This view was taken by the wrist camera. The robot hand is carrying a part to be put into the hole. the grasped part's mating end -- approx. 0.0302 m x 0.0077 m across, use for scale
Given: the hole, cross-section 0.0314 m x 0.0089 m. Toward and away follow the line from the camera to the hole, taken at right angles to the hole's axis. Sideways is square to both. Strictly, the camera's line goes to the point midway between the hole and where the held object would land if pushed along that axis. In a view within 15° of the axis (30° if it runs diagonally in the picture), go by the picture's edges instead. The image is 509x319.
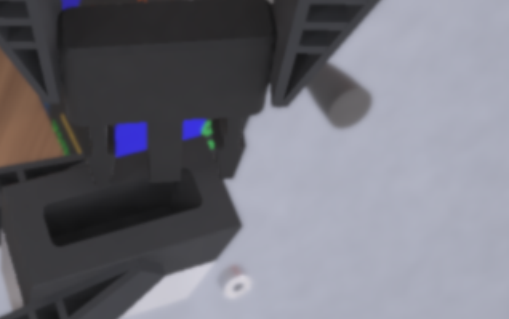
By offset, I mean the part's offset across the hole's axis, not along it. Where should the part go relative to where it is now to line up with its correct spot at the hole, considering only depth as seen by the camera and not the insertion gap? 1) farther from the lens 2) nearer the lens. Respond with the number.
2
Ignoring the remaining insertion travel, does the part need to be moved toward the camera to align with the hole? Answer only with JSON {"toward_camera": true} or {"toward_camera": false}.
{"toward_camera": true}
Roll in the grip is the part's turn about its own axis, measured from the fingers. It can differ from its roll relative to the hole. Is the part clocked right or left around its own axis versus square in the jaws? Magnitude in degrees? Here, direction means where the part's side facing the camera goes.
Right, 6°
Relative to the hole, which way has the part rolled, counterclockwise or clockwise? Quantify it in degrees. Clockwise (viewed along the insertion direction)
Clockwise, 16°
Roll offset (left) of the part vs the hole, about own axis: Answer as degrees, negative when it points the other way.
+16
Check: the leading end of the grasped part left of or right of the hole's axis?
Right
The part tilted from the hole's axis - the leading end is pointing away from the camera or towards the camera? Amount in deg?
Towards, 4°
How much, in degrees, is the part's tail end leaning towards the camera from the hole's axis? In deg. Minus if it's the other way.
-4
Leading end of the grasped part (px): (163, 166)
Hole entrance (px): (123, 206)
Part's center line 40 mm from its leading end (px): (165, 32)
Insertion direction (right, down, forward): [-0.13, 0.48, 0.87]
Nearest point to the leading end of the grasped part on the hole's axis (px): (126, 199)
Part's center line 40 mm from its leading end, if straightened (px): (209, 63)
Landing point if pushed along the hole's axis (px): (160, 173)
